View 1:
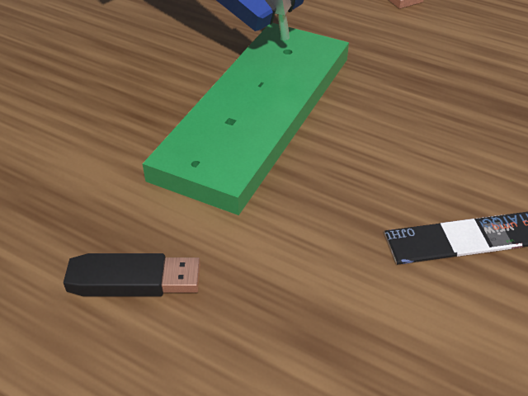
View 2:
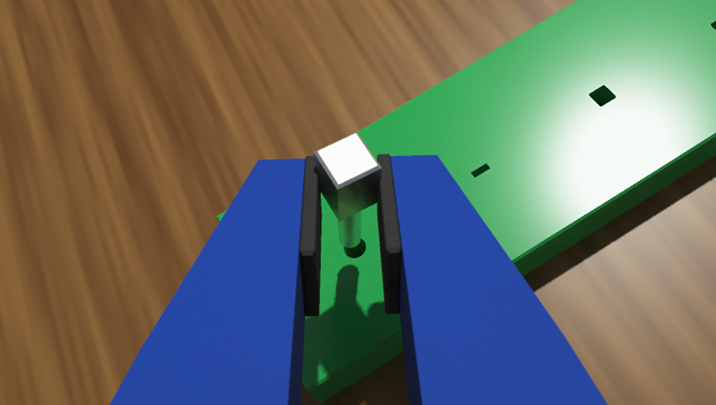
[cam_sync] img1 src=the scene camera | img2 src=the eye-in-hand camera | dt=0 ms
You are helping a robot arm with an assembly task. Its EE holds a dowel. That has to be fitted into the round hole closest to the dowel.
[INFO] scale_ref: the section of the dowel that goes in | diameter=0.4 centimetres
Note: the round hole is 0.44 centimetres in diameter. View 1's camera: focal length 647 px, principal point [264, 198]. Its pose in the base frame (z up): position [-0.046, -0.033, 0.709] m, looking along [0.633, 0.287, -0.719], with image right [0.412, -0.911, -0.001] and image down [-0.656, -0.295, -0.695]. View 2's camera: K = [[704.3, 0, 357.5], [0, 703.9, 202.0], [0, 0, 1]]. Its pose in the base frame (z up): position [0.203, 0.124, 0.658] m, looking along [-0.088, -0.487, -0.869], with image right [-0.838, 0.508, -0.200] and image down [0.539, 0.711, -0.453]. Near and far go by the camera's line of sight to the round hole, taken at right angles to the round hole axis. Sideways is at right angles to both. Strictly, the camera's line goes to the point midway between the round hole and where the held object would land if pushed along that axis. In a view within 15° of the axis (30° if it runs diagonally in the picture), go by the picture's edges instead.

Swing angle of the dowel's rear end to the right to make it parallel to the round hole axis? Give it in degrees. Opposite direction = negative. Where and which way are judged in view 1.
8
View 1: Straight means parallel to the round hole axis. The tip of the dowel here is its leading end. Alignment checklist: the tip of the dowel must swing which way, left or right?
left
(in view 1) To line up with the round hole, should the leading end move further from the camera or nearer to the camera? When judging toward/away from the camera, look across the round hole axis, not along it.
Nearer
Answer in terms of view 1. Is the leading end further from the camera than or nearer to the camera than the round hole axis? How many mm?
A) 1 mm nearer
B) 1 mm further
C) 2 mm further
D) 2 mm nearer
B
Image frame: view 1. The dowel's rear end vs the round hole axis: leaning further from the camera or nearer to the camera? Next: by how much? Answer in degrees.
Nearer, 8°
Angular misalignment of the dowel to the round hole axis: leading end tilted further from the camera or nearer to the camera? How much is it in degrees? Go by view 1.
Further, 8°
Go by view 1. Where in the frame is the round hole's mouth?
[287, 51]
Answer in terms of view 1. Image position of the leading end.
[285, 37]
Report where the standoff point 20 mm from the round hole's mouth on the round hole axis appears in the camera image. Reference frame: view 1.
[288, 13]
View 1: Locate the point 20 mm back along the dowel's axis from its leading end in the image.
[279, 2]
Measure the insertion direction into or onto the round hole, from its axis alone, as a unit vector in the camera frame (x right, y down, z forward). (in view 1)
[0.00, 0.69, 0.72]
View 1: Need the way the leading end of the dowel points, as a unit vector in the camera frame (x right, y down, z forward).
[0.15, 0.59, 0.79]
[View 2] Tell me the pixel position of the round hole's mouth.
[354, 247]
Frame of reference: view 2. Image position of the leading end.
[349, 238]
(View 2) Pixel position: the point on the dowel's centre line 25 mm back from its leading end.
[347, 166]
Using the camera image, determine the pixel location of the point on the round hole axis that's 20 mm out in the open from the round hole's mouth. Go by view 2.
[330, 200]
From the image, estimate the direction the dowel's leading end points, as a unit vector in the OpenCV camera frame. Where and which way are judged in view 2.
[0.00, 0.48, 0.88]
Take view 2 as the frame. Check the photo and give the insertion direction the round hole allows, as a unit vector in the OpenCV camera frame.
[0.20, 0.45, 0.87]
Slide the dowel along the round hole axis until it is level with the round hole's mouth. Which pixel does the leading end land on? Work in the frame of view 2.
[357, 253]
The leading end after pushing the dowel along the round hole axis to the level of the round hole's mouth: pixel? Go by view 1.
[285, 51]
